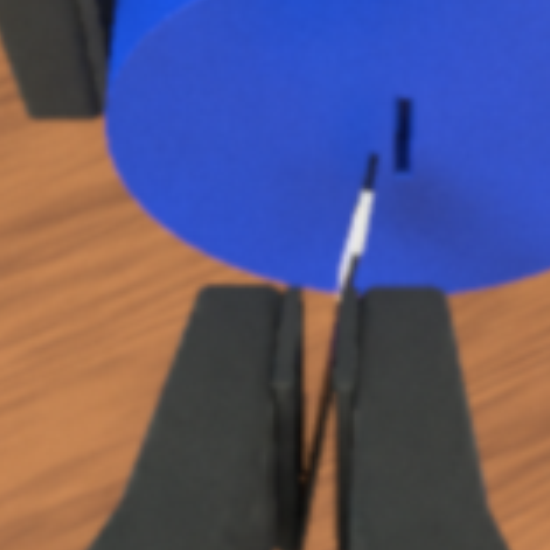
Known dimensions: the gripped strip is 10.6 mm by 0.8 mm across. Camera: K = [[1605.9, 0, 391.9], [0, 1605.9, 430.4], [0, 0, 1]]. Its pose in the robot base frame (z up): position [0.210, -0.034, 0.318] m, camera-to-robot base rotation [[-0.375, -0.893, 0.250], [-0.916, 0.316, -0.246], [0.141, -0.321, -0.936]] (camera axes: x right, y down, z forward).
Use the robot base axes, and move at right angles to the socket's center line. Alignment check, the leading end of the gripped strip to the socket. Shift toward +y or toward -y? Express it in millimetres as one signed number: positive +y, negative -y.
-3
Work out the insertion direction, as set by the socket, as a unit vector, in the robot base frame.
[0.91, -0.40, -0.11]
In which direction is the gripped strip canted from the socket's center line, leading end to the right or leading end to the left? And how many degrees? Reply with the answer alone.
Right, 8 degrees
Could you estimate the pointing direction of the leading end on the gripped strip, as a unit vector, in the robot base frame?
[0.85, -0.52, -0.09]
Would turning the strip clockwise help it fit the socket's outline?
No.
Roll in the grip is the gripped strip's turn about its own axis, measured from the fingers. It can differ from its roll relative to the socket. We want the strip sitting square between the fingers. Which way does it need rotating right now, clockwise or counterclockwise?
It needs rotating counterclockwise, by 10°.
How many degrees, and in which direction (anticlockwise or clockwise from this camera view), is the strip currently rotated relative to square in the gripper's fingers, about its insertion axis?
10°, clockwise
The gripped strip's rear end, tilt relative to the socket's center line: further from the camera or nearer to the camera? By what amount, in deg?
0 degrees
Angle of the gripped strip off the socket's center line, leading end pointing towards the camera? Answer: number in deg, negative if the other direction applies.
0
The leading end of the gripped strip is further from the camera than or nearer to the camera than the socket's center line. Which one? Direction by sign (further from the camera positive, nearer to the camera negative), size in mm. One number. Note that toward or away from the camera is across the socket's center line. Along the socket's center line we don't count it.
4
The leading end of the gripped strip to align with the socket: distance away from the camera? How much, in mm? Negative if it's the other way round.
-4
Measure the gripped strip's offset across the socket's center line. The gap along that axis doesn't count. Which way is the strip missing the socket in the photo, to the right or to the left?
It's missing it to the left.
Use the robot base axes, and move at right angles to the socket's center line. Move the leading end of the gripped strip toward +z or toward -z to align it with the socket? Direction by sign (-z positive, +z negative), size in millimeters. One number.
-4
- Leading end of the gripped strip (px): [364, 187]
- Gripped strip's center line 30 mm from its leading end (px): [306, 500]
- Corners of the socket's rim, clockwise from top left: [397, 99], [412, 99], [409, 176], [395, 176]
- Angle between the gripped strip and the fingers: 33 degrees
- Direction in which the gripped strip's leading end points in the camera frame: [0.15, -0.89, 0.43]
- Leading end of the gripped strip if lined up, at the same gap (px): [403, 161]
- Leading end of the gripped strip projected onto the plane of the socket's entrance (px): [365, 165]
